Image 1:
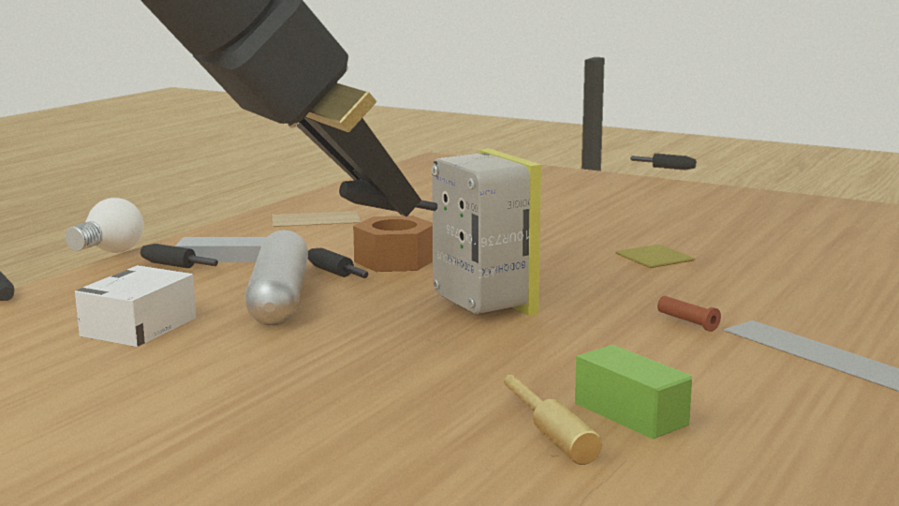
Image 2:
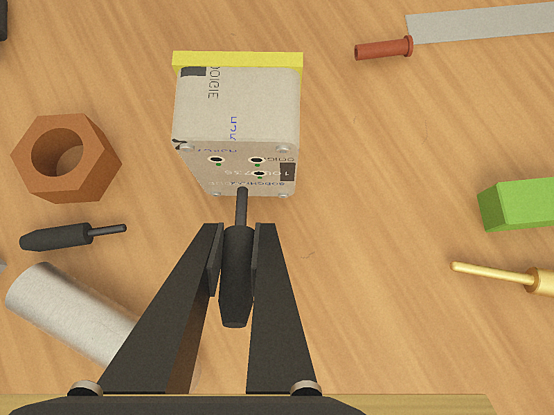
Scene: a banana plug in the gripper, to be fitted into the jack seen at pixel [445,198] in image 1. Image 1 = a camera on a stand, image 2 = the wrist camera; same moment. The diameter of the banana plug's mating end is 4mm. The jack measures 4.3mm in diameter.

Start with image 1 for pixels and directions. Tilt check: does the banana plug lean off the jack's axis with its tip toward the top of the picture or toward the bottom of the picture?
Down

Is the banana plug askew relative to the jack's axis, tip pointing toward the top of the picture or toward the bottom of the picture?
Down

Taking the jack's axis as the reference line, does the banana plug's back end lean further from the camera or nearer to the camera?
Nearer

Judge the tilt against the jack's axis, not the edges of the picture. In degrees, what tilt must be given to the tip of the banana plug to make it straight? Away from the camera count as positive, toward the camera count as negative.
-6°

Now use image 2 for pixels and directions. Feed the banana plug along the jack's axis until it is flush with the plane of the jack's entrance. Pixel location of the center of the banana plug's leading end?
(244, 160)

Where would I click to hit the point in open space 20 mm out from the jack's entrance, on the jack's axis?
(212, 212)

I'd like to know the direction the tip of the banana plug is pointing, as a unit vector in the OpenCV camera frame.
[0.00, -0.86, 0.52]

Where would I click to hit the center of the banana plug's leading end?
(242, 188)

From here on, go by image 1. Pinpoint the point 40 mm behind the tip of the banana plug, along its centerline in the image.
(360, 192)

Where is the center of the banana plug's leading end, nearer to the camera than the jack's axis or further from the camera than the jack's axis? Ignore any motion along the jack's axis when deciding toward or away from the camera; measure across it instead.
Nearer

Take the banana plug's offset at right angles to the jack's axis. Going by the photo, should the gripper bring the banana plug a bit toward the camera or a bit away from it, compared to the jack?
A bit away from the camera, 10 mm.

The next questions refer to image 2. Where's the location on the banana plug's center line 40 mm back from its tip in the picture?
(236, 296)

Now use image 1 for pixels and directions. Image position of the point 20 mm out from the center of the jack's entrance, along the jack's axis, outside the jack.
(407, 203)

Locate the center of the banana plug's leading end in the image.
(436, 207)

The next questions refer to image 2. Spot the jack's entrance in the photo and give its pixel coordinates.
(216, 159)

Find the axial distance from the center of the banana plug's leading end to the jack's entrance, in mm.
11 mm

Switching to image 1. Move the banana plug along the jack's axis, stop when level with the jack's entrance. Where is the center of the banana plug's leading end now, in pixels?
(456, 204)
